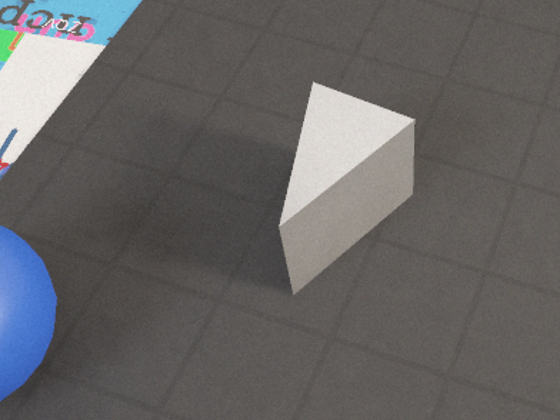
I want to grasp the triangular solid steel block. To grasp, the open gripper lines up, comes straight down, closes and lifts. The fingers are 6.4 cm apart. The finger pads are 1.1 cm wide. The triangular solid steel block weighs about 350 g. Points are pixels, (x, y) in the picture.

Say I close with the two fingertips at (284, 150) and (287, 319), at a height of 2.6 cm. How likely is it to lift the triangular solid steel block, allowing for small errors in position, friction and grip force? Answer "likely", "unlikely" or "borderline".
borderline
